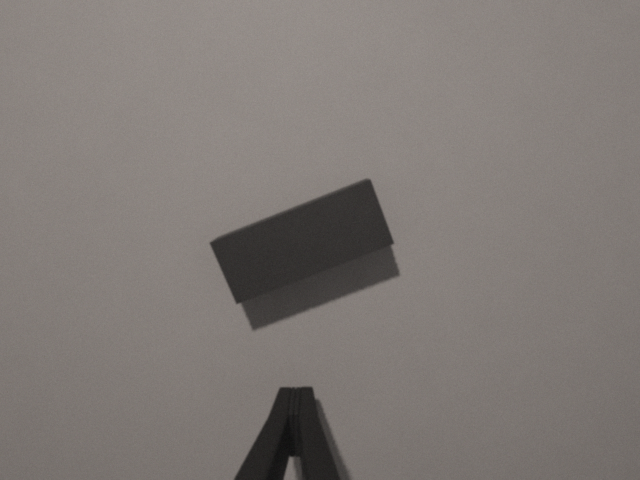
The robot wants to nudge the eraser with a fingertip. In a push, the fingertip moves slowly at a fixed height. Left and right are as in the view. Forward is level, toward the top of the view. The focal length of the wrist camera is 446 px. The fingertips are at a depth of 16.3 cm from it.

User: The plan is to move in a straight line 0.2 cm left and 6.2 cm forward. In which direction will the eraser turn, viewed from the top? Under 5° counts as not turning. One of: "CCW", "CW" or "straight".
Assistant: CW

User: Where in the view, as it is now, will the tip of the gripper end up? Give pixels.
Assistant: (288, 238)

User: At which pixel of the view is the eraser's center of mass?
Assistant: (302, 240)

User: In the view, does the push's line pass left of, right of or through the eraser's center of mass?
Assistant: Left of it
